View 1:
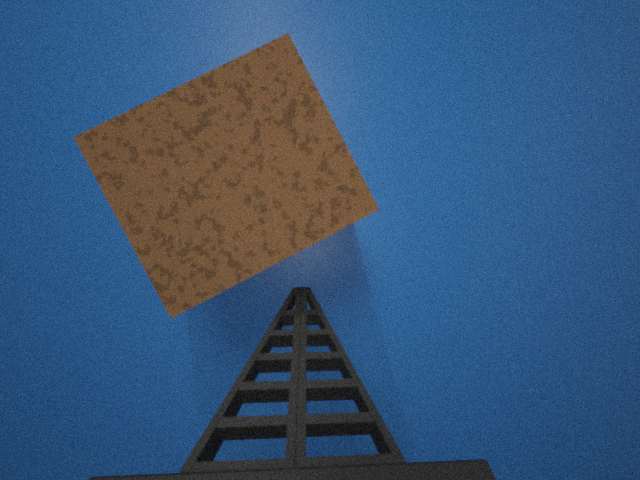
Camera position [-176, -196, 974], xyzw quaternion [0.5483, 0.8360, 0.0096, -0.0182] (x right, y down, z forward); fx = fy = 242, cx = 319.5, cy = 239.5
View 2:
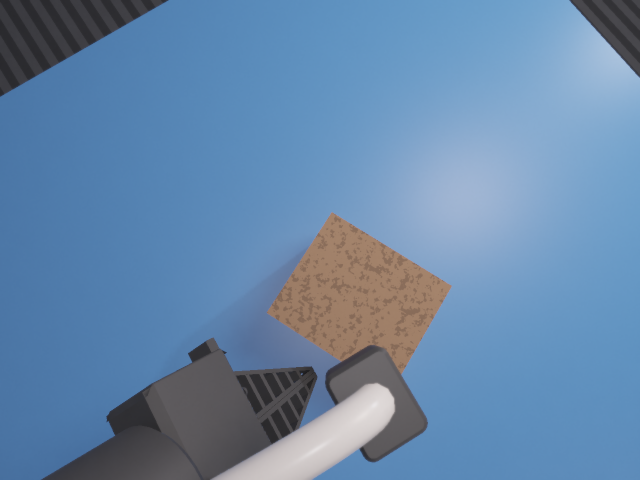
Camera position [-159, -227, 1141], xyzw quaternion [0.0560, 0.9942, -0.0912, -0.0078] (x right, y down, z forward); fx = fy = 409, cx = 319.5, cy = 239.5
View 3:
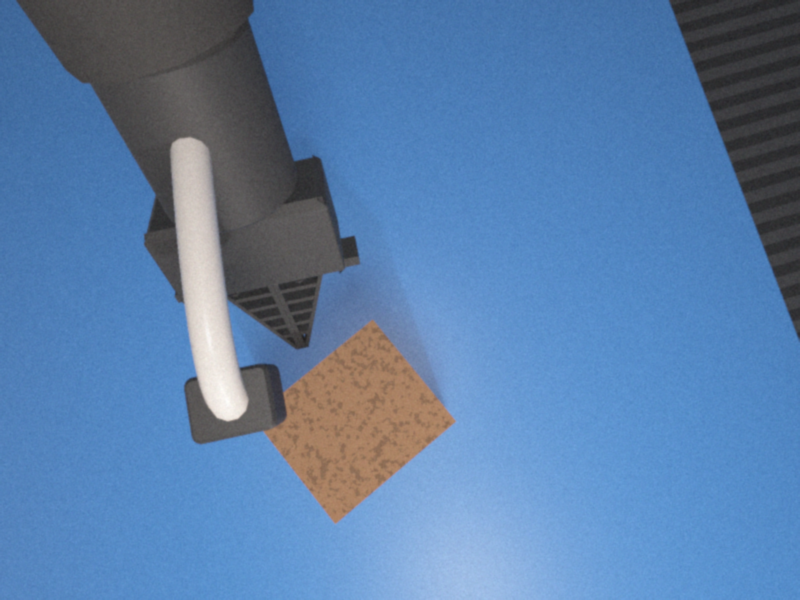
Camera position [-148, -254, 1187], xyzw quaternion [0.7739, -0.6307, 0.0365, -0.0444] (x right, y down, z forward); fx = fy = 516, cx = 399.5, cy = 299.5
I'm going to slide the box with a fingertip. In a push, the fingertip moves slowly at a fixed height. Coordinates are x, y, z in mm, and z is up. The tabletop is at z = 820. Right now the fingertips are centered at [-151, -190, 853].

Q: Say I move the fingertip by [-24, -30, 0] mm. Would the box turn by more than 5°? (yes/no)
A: no
